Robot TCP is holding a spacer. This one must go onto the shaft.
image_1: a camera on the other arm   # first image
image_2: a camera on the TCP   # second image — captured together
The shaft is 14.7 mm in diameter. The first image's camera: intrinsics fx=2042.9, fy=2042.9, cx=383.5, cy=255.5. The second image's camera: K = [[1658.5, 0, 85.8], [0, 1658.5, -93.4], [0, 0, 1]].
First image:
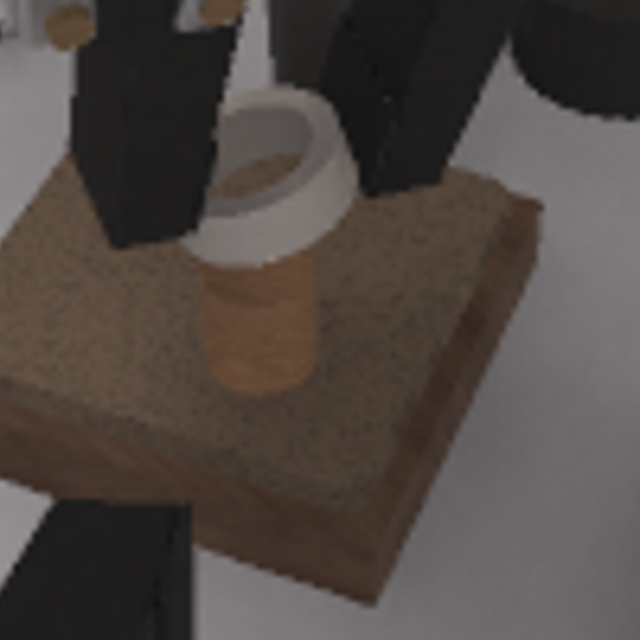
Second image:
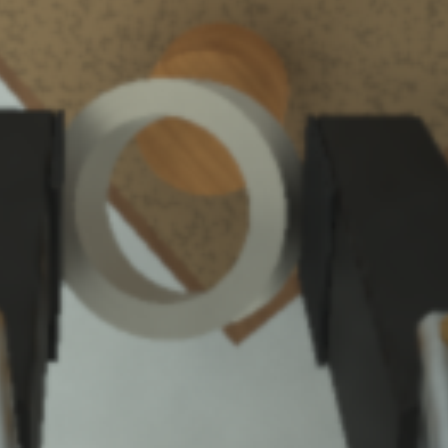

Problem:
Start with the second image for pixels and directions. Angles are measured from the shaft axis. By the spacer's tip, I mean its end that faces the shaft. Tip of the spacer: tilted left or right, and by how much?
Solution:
Right by 13°
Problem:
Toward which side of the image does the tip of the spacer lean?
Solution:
Right
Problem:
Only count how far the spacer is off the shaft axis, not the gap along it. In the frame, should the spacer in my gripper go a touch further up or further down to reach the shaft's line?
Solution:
up
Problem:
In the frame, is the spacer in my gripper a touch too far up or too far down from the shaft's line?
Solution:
down
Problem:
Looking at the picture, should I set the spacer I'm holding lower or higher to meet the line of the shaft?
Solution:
higher
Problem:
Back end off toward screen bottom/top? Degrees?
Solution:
Toward screen top, 11°
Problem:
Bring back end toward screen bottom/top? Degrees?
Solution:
Toward screen bottom, 11°
